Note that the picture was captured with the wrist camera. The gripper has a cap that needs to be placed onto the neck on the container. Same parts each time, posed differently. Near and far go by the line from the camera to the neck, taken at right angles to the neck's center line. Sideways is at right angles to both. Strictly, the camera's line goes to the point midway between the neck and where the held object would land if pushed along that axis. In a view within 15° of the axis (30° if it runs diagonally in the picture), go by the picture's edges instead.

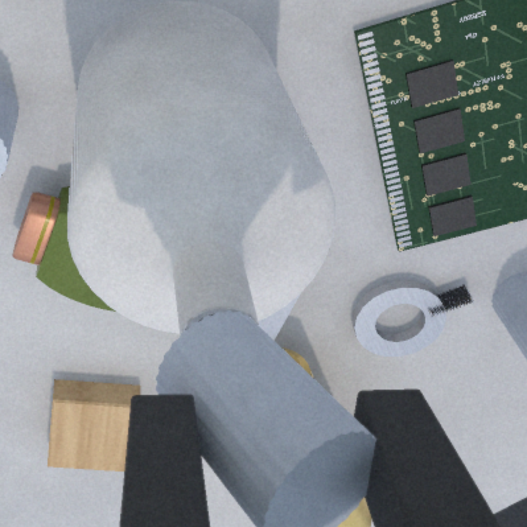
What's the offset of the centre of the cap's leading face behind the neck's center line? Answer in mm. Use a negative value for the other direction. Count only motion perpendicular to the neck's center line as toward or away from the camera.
-0.5
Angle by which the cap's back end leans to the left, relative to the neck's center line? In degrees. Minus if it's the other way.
-27
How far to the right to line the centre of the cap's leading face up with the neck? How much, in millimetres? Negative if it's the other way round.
2.4
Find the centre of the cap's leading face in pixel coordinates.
(208, 363)

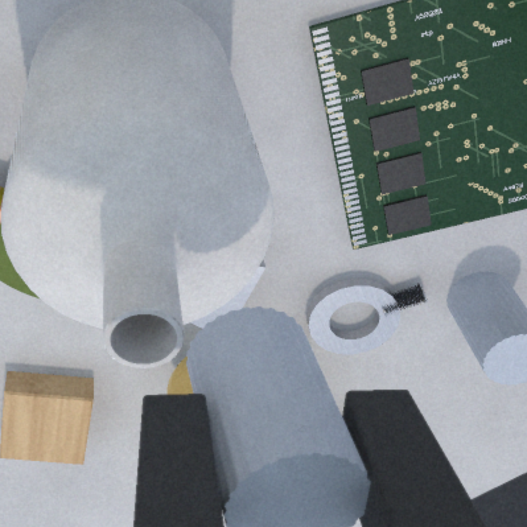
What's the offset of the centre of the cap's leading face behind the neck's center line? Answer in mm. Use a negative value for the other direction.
3.3
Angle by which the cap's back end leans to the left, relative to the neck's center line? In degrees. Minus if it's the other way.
-5
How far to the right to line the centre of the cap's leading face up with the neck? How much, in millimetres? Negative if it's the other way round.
-15.3
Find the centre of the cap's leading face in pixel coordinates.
(246, 353)

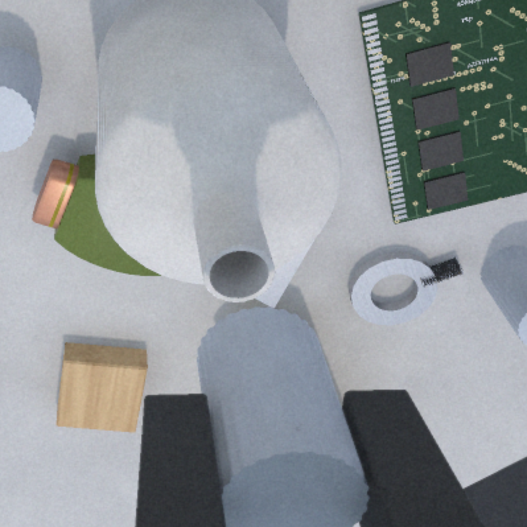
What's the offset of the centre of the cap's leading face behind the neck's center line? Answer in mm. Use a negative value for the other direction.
0.0
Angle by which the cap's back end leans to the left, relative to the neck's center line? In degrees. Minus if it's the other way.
0
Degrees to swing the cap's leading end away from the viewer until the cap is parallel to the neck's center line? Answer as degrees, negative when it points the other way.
0
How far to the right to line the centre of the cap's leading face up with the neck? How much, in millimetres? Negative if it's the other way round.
0.0
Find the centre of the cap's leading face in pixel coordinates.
(257, 354)

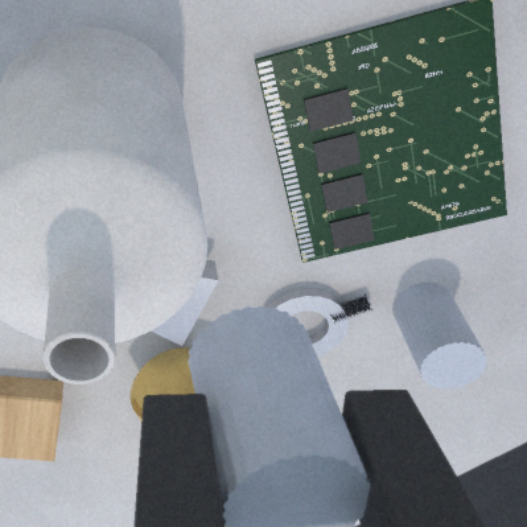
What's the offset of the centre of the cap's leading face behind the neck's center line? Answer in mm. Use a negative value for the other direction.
-10.9
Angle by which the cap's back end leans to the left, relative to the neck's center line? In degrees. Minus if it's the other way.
-4
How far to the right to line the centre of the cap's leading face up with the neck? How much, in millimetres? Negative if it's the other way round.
-27.5
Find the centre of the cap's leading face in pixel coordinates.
(249, 353)

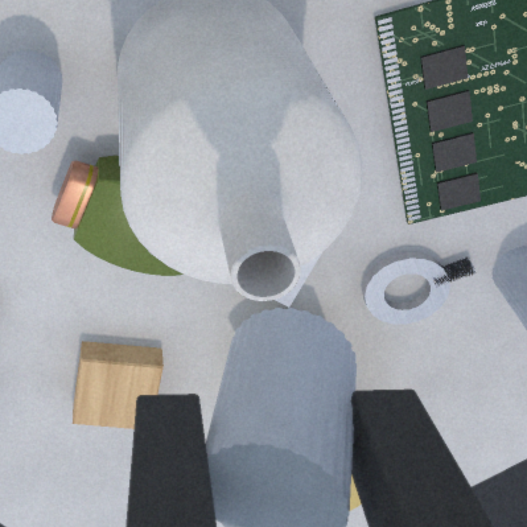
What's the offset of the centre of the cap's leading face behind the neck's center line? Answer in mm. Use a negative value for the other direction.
-2.1
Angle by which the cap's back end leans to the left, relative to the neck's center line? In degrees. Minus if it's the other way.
17
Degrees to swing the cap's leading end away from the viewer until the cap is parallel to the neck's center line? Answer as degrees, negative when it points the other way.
-6
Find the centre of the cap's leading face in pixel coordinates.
(292, 357)

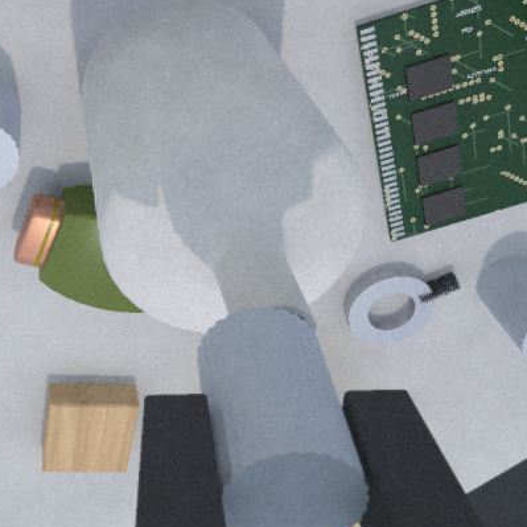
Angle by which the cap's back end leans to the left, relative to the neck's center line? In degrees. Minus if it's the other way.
5
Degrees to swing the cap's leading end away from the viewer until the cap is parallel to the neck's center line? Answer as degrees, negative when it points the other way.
-2
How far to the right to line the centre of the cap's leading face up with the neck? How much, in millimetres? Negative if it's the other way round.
3.9
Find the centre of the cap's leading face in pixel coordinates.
(257, 354)

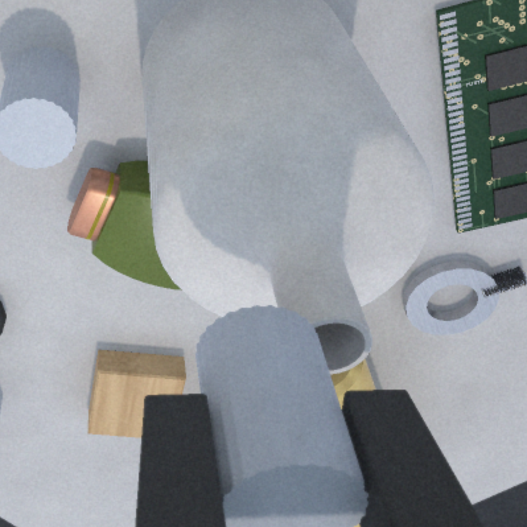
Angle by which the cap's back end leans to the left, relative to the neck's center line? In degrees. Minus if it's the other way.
-1
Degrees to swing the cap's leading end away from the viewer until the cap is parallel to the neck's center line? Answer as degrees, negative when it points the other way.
1
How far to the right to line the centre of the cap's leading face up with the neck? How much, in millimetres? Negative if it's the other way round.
10.8
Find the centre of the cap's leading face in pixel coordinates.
(256, 349)
